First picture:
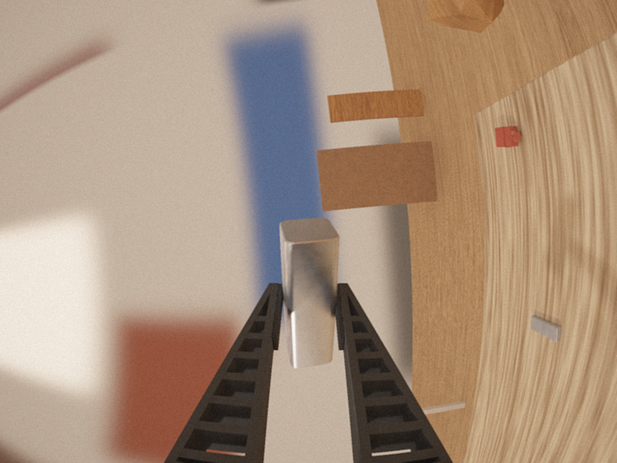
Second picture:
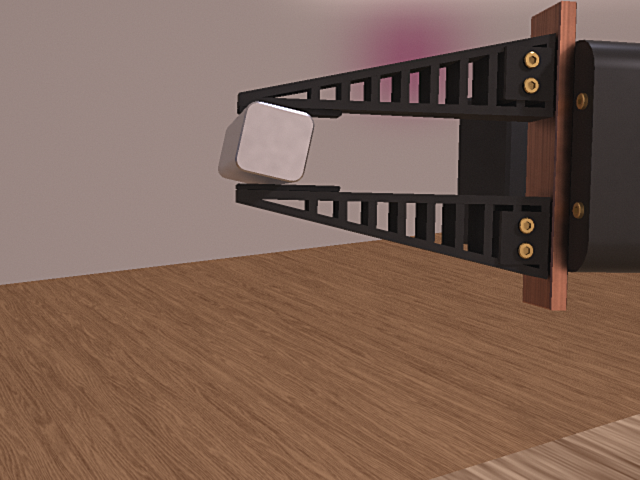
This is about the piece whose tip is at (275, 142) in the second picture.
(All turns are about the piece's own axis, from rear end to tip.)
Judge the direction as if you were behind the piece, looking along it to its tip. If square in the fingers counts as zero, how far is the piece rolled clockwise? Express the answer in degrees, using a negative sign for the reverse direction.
-11
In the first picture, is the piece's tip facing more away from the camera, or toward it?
Away
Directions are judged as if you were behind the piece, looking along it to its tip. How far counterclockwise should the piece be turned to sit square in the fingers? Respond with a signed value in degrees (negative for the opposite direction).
-11
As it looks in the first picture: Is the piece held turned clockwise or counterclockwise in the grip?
Counterclockwise
